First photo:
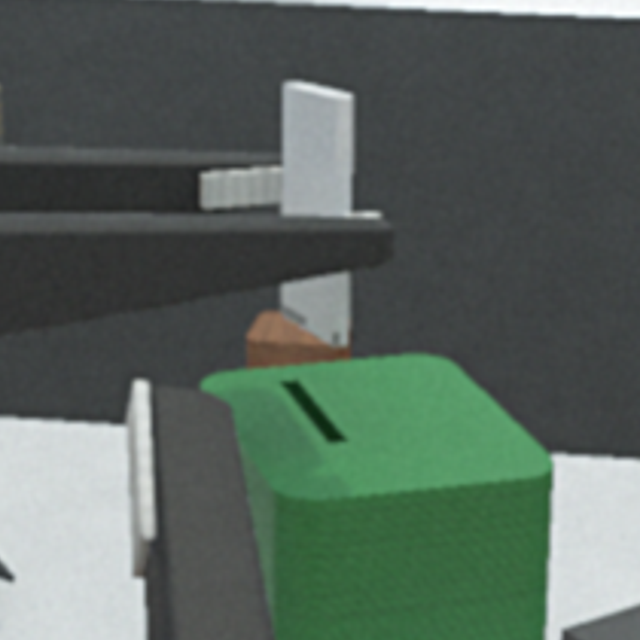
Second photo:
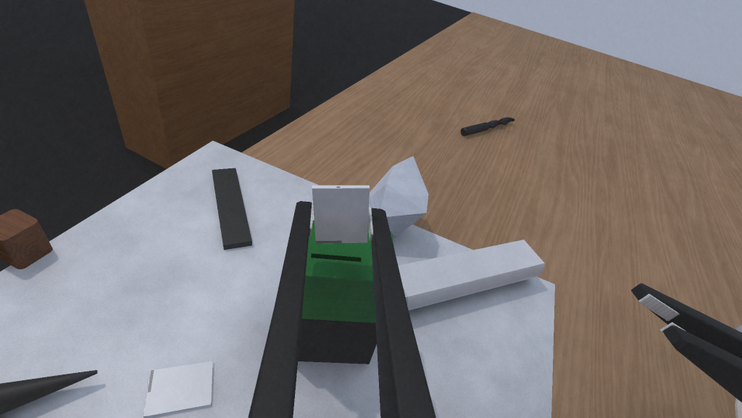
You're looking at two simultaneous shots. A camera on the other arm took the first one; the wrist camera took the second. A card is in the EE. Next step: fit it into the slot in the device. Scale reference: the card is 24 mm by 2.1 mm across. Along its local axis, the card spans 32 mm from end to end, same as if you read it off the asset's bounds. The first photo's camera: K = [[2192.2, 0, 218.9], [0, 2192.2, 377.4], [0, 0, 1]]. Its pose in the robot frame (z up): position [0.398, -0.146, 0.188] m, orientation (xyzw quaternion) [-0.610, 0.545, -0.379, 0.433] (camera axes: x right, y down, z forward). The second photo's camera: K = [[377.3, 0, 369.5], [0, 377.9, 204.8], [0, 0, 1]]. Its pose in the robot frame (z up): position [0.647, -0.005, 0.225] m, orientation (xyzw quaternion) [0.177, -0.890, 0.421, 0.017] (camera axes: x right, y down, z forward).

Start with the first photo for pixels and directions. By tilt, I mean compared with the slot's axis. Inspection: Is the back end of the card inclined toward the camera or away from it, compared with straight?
The back end is inclined 8° away from the camera.

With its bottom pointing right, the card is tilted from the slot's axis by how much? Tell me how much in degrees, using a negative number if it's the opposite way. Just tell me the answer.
-1

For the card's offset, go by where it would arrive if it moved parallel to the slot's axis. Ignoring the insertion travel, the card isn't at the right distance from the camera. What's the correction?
Move it farther from the camera.

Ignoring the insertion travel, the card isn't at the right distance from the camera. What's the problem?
It's too close to the camera.

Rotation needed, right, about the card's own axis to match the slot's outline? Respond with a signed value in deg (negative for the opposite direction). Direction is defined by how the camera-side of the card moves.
-1
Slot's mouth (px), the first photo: [312, 410]
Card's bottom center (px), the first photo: [313, 330]
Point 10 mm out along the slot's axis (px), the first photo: [312, 340]
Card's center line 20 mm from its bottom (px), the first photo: [315, 180]
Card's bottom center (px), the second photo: [341, 241]
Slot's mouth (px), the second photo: [336, 257]
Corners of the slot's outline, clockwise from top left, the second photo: [311, 253], [361, 257], [361, 261], [310, 257]
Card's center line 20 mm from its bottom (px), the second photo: [341, 208]
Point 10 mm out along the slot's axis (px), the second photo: [338, 243]
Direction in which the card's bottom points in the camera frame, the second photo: [-0.04, 0.78, 0.62]
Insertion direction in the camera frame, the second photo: [-0.18, 0.74, 0.65]
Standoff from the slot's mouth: 11.8 mm
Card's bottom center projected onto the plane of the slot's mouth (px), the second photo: [338, 258]
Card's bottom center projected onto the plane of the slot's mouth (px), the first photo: [312, 413]

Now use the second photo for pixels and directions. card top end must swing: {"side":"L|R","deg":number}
{"side":"R","deg":8}

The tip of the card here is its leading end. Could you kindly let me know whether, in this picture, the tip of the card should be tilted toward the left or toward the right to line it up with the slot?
The tip should be tilted toward the left.
